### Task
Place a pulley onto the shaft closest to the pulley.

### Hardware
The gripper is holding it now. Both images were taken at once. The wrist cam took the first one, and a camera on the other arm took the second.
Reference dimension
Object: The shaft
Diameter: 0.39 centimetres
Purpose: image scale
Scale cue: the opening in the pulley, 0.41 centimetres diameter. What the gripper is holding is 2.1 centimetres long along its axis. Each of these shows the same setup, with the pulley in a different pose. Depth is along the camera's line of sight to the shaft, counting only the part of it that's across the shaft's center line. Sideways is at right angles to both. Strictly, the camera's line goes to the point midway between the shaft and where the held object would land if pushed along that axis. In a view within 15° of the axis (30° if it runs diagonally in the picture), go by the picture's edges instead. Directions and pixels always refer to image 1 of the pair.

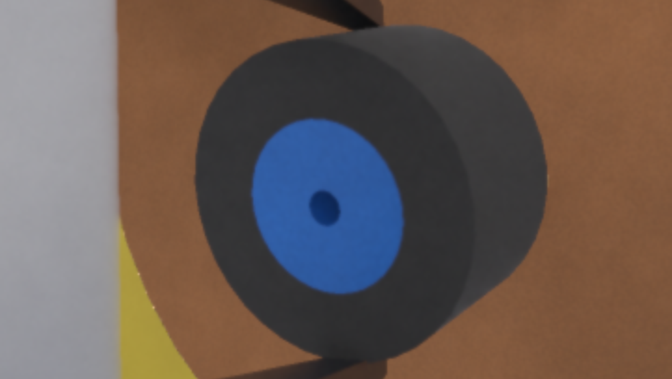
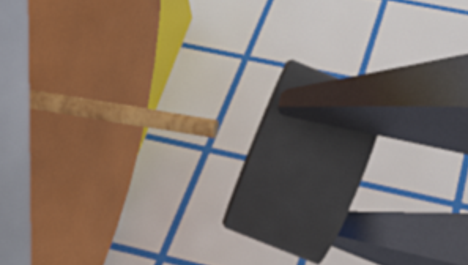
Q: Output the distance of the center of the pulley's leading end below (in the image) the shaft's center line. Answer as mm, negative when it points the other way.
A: +1.4
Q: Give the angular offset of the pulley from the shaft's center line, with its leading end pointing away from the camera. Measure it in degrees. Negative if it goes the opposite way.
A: -1.8
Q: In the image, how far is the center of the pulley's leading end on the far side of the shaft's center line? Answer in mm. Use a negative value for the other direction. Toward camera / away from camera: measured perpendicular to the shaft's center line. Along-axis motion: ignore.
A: +0.6
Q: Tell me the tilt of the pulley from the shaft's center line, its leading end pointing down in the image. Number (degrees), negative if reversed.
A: -16.2
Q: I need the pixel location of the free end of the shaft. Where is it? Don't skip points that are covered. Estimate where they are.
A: (447, 163)
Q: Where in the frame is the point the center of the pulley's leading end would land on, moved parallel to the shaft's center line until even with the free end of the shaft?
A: (442, 173)

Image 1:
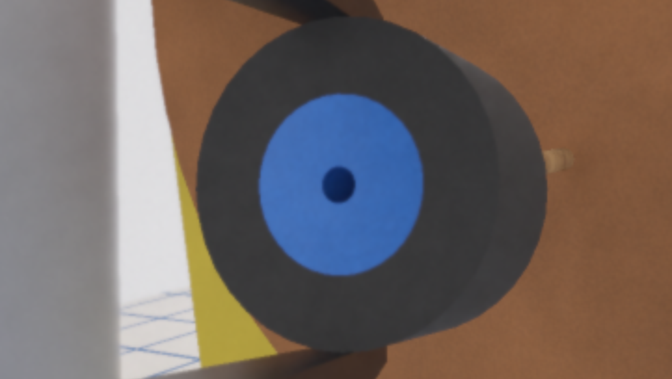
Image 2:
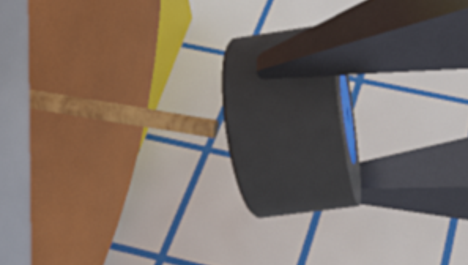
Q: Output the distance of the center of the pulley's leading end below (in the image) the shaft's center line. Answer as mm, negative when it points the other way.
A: +0.2
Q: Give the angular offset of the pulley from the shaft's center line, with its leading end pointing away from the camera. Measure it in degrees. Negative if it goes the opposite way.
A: +14.9
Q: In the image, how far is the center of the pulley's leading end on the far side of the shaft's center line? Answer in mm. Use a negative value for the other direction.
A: -1.2
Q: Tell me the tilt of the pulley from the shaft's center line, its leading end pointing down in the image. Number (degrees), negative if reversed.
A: +7.2
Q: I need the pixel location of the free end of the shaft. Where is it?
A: (429, 187)
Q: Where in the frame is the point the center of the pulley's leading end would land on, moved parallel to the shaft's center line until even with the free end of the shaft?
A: (436, 188)

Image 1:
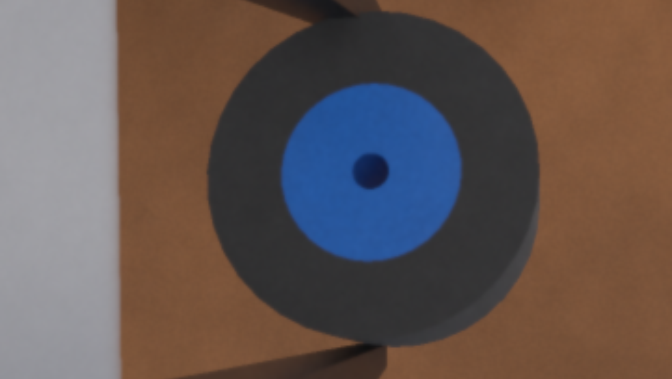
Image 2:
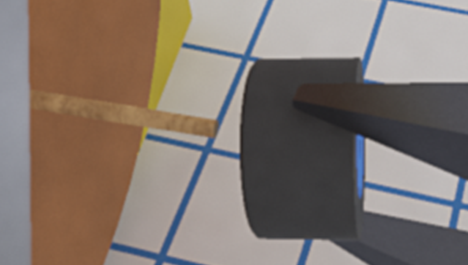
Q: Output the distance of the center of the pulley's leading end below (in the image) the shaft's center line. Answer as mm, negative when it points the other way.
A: +3.5
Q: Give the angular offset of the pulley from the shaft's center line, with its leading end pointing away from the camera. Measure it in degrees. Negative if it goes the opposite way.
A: +5.4
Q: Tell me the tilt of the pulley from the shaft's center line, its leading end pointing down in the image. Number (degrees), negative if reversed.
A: +7.4
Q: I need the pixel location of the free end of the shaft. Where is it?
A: (424, 189)
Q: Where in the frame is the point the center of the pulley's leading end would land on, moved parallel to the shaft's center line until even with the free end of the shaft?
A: (416, 213)

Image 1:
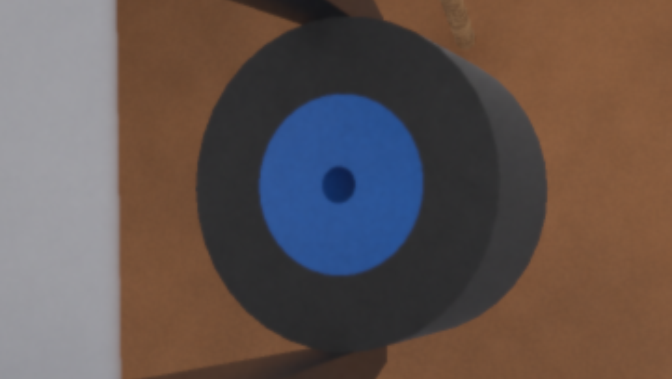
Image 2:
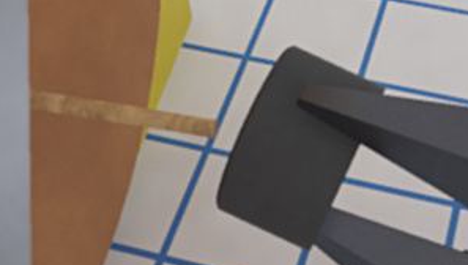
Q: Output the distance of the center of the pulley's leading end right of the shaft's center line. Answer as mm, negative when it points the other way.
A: +2.3
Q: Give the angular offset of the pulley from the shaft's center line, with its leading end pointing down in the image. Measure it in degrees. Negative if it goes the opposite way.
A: -12.5
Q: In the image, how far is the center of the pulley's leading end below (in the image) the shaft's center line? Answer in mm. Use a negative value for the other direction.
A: +0.4
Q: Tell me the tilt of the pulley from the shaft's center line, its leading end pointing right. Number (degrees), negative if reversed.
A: +10.6
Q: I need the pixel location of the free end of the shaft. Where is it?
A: (406, 206)
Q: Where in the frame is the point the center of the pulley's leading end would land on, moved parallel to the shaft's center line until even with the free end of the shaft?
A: (422, 208)

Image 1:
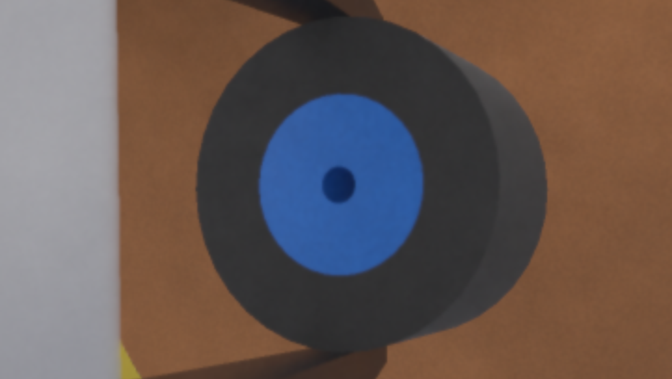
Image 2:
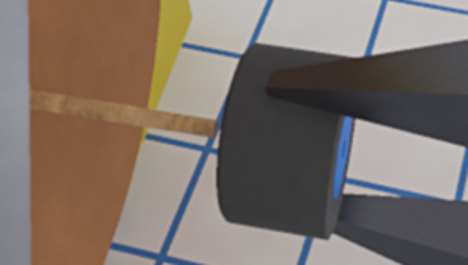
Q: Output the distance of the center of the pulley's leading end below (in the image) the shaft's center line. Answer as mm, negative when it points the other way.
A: 0.0
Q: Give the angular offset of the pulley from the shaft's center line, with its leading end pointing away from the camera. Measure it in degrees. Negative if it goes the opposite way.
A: 0.0
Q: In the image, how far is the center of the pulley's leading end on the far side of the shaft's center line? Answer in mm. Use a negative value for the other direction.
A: 0.0
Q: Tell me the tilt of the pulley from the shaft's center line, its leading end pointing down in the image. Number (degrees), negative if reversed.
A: 0.0
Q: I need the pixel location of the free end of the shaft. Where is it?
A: (426, 195)
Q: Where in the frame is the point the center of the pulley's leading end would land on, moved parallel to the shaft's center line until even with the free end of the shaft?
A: (426, 195)

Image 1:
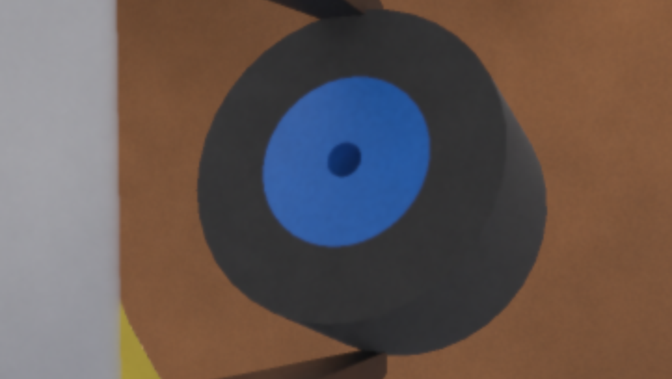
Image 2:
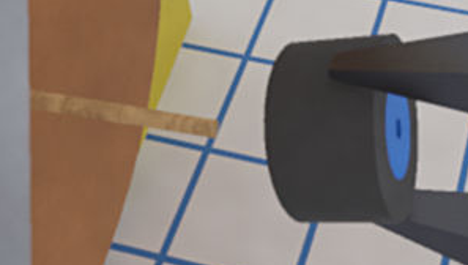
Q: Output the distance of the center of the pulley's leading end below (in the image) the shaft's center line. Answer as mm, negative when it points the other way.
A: +1.0
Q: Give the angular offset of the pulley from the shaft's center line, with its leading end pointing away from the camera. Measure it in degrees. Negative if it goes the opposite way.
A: +0.5
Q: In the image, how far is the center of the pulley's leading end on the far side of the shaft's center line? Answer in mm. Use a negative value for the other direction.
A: -3.2
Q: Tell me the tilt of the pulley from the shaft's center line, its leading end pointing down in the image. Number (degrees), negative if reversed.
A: +16.4
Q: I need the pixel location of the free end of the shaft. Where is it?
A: (432, 212)
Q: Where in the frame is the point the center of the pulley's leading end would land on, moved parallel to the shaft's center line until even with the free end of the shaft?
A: (452, 219)
